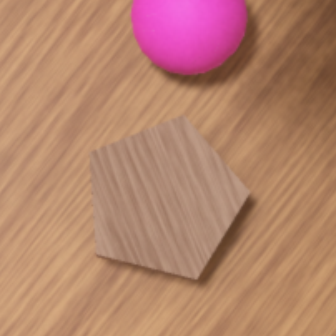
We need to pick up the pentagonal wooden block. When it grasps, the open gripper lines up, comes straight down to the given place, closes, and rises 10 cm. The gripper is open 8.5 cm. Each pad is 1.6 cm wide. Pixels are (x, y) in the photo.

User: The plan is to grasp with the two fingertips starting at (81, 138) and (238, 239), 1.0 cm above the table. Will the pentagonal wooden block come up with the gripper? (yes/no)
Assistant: yes
